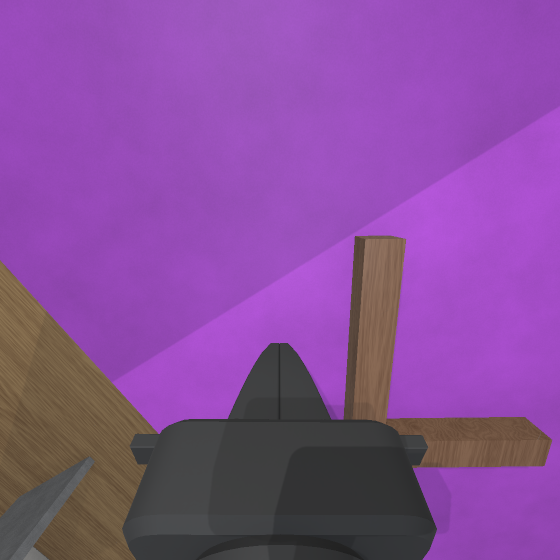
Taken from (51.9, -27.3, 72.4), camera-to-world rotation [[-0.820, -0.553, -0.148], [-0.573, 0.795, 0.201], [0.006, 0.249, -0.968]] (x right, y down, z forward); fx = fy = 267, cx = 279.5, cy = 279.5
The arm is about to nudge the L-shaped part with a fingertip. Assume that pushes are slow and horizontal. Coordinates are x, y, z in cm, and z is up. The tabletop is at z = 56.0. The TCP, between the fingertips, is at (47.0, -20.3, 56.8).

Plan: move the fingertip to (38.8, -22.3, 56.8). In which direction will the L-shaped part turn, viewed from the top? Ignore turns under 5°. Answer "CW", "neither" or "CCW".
neither

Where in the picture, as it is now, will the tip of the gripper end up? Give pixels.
(394, 387)

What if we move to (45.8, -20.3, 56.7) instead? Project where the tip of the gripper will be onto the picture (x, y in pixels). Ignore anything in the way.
(294, 356)
